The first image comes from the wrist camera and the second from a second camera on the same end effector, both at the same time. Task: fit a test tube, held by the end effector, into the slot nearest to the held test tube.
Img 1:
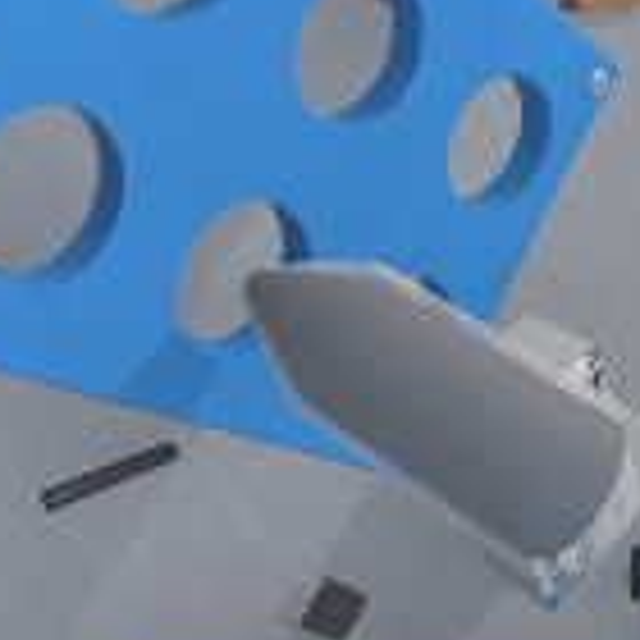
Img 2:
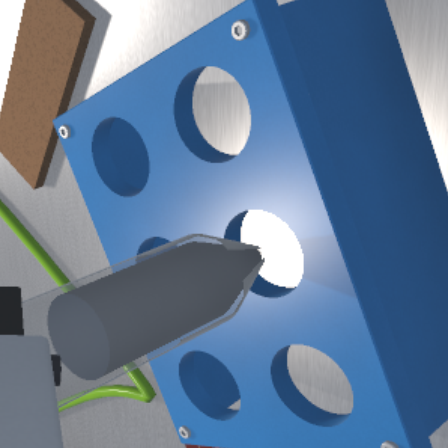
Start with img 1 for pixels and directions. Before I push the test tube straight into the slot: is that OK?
No. Tilt the test tube's tail end 3° up in the image and 5° closer to the camera, pivoting on its tip. Then slide it straight in.
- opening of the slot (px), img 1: [245, 280]
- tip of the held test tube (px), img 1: [255, 282]
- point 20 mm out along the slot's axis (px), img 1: [324, 324]
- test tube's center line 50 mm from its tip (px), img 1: [489, 435]
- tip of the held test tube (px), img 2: [255, 256]
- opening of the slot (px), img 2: [261, 254]
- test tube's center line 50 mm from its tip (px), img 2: [123, 316]
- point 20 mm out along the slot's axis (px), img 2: [212, 282]
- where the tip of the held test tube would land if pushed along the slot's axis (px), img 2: [259, 253]
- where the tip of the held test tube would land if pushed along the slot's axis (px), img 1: [248, 279]

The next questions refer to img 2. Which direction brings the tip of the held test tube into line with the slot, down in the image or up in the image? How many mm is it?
down, 0.5 mm

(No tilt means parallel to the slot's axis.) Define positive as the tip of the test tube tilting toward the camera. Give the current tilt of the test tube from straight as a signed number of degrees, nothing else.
-4

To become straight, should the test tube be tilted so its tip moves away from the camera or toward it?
It should be tilted so its tip moves toward the camera.
